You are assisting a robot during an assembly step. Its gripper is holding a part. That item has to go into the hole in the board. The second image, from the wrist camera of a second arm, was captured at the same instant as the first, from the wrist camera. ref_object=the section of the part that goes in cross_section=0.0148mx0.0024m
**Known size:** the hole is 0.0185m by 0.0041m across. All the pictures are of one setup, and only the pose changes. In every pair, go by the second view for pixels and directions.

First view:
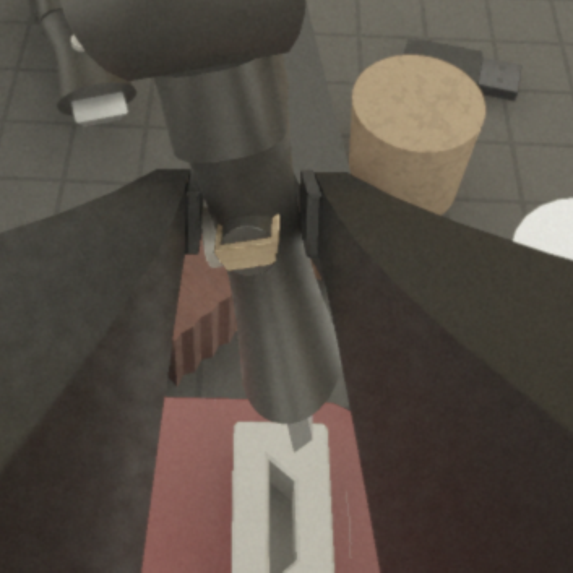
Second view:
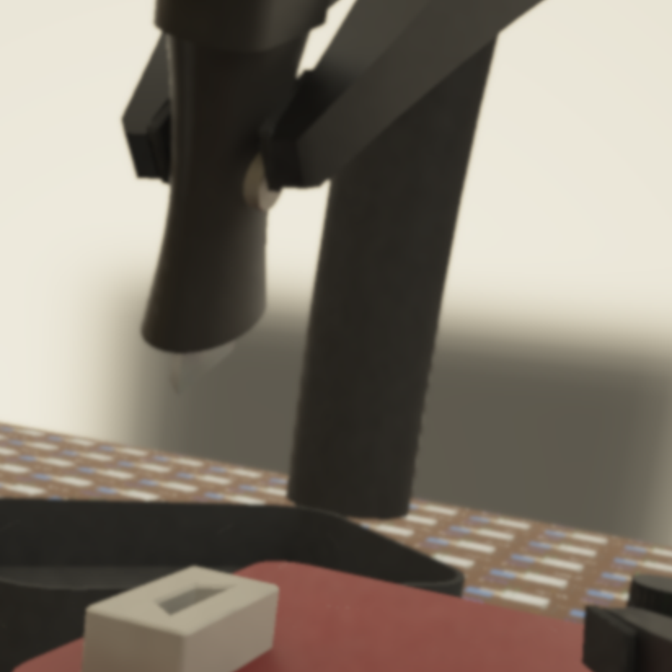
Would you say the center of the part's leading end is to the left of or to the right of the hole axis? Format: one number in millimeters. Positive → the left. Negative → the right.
2
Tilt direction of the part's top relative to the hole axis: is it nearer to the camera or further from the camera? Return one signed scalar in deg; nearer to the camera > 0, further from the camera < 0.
28
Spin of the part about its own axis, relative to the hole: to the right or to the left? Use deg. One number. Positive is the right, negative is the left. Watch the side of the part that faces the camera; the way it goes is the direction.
0
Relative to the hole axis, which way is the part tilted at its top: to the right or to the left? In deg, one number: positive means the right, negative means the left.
1
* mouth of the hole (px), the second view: [189, 595]
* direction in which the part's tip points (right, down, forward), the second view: [-0.13, 0.77, 0.62]
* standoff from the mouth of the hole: 31 mm

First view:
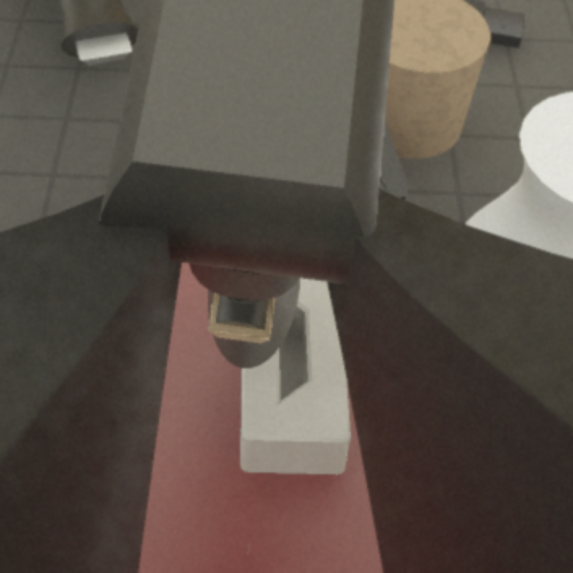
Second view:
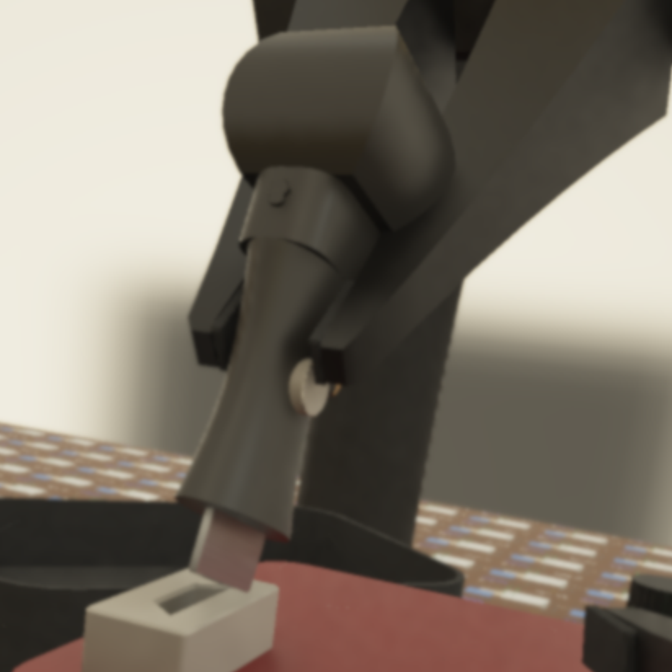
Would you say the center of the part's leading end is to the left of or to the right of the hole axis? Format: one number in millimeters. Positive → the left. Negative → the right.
-3
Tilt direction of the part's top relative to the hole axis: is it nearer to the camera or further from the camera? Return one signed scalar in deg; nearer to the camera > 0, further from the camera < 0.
-18
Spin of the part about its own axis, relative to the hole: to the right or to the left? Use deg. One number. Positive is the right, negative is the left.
-7
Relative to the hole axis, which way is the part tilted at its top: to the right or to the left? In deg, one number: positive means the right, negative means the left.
10
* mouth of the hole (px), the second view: [189, 595]
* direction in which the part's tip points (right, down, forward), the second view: [-0.28, 0.95, -0.13]
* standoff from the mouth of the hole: 4 mm

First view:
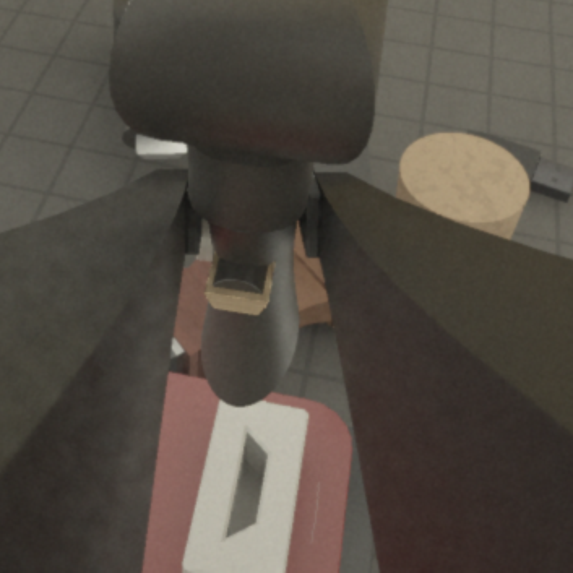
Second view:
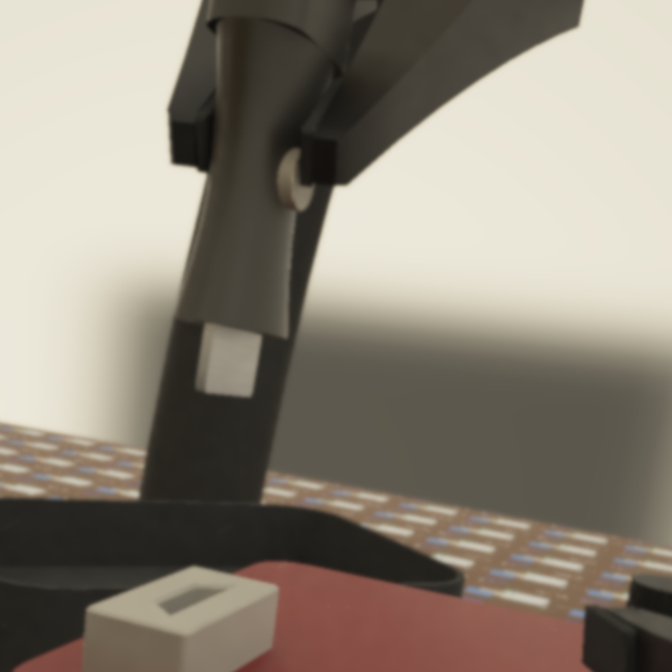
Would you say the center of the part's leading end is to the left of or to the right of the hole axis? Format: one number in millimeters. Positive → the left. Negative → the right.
-1
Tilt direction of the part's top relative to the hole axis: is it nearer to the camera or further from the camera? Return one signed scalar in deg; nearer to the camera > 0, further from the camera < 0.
-3
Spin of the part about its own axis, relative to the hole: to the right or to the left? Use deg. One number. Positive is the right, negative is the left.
0
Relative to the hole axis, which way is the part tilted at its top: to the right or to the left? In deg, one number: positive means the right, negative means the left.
3
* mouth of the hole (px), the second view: [189, 595]
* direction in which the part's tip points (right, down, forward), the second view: [-0.17, 0.98, 0.14]
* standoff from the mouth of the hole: 28 mm

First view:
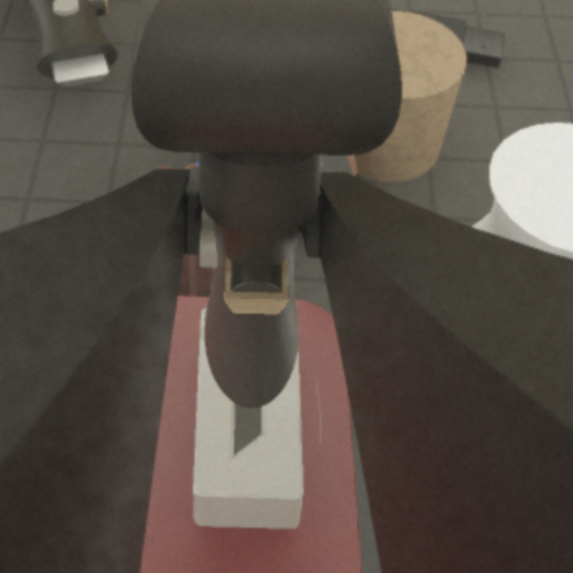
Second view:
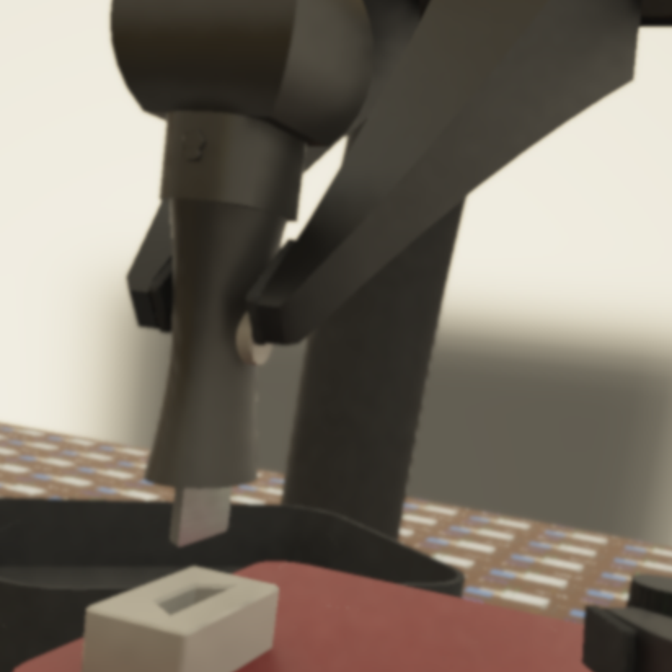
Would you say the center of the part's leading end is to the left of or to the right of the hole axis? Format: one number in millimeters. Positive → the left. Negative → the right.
0
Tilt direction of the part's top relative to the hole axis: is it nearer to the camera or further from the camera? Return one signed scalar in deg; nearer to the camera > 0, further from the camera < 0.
0
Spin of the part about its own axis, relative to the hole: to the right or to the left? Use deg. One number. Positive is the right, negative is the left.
0
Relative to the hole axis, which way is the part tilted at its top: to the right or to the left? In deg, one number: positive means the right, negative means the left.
0
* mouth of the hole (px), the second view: [189, 595]
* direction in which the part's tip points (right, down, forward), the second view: [-0.11, 0.97, 0.19]
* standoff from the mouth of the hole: 8 mm

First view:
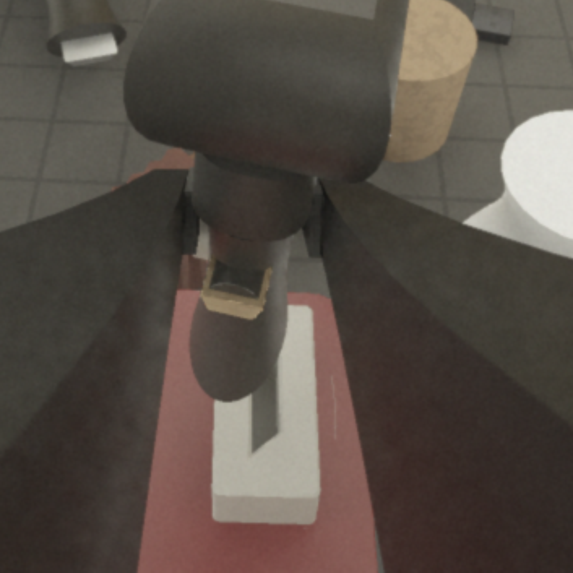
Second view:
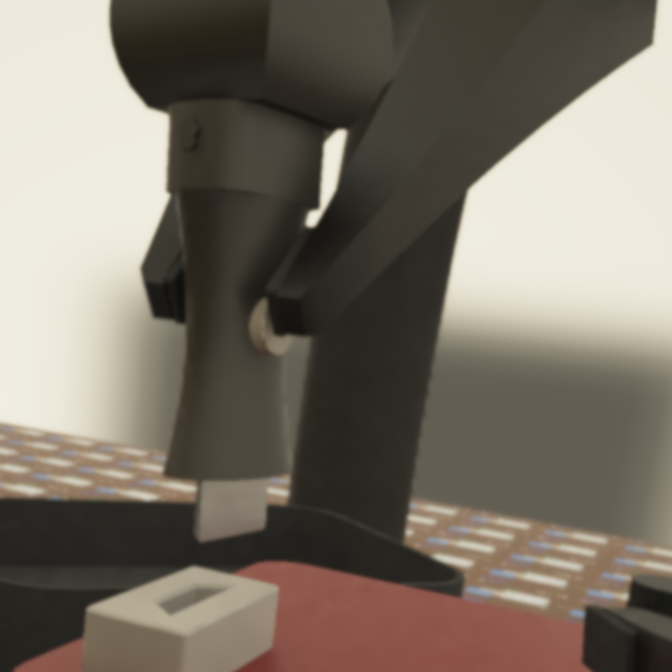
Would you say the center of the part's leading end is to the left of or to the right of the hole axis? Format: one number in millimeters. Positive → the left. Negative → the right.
-4
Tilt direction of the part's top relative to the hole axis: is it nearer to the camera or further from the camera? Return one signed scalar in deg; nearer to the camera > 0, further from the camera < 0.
-1
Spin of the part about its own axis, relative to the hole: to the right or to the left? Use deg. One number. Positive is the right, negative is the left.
-11
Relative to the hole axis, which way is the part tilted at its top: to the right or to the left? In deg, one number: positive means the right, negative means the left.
-3
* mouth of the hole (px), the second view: [189, 595]
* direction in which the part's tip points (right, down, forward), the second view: [-0.06, 0.98, 0.17]
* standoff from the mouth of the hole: 10 mm

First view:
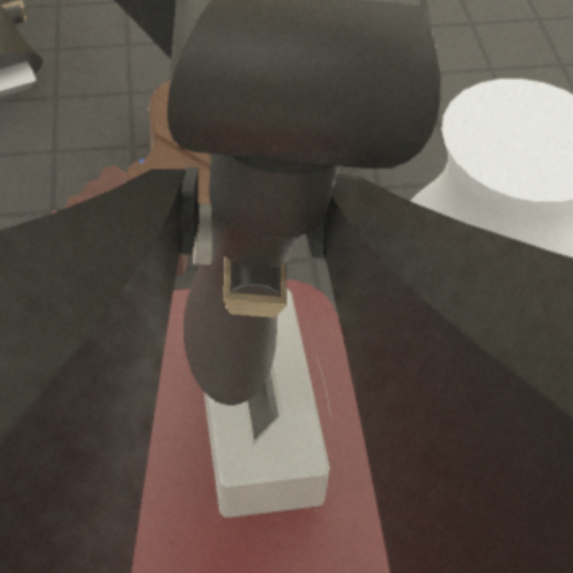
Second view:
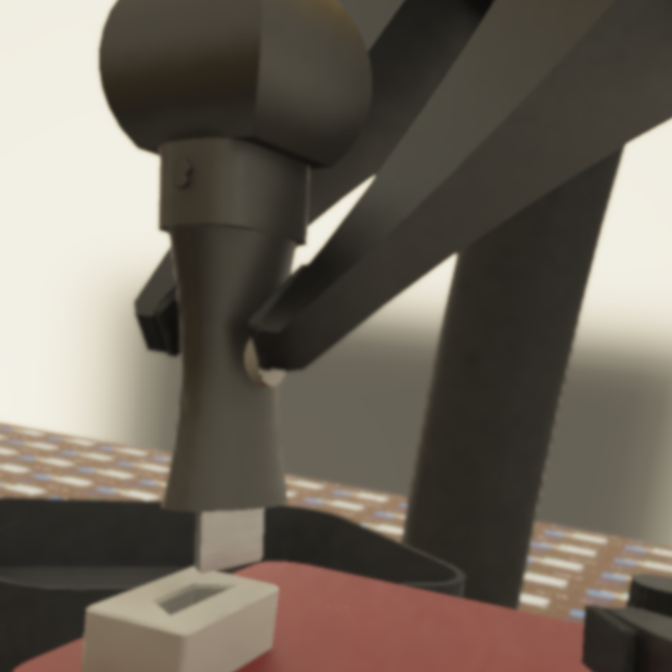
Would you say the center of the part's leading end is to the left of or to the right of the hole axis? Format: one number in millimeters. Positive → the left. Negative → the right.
-4
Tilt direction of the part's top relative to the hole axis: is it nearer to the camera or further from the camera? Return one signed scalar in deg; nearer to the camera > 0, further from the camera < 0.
-4
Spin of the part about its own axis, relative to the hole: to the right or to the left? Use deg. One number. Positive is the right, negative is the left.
-9
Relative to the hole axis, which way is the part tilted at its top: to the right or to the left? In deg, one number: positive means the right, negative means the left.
-5
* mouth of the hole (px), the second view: [189, 595]
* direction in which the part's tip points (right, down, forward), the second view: [-0.03, 0.99, 0.12]
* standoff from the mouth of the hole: 5 mm
